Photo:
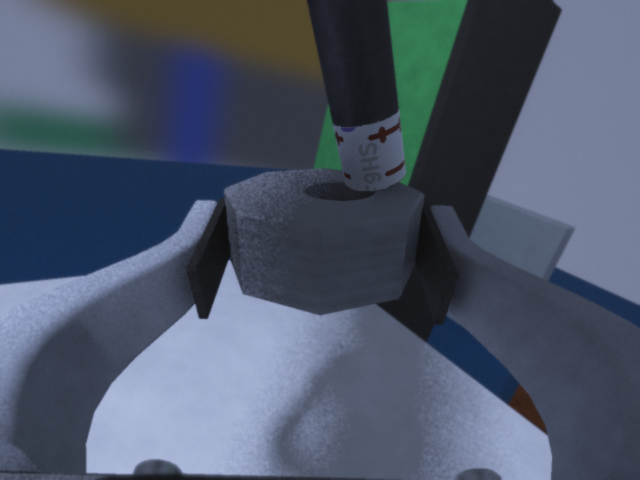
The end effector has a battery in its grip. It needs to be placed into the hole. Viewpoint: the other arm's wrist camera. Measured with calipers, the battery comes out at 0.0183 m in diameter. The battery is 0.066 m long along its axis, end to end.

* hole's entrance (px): [338, 189]
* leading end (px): [375, 177]
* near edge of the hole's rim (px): [336, 200]
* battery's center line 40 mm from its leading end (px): [351, 29]
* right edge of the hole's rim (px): [372, 191]
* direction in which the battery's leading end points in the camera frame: [0.22, 0.81, 0.54]
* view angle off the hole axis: 74°
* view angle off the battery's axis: 65°
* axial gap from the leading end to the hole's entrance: 3 mm
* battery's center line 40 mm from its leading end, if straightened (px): [387, 25]
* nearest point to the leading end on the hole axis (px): [338, 181]
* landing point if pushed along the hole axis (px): [374, 186]

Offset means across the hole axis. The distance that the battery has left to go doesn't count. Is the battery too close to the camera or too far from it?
Too far

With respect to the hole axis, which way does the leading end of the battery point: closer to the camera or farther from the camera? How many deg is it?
farther, 11°
